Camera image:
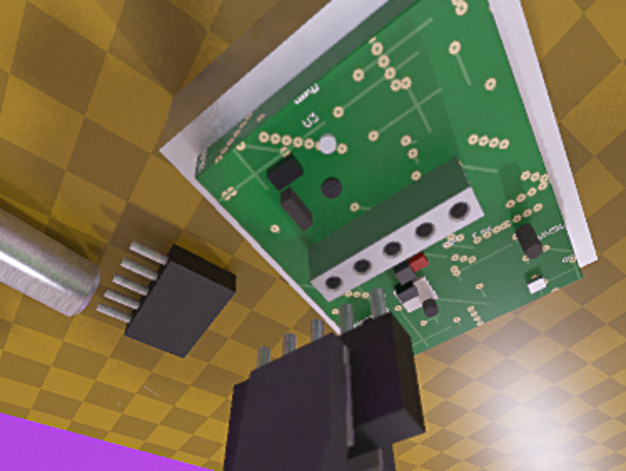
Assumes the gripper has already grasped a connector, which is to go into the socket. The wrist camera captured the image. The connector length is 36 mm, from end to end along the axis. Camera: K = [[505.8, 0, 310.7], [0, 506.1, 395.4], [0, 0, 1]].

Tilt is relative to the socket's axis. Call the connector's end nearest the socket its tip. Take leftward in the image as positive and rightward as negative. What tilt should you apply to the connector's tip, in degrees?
3°
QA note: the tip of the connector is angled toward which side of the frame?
Right
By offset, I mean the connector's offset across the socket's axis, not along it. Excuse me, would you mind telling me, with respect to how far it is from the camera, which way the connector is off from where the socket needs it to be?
Too far from the camera
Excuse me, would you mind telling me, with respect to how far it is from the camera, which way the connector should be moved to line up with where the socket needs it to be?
Nearer the camera
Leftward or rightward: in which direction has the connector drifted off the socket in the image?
Leftward
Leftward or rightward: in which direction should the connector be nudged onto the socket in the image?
Rightward
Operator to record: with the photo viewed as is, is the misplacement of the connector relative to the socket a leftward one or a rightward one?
Leftward
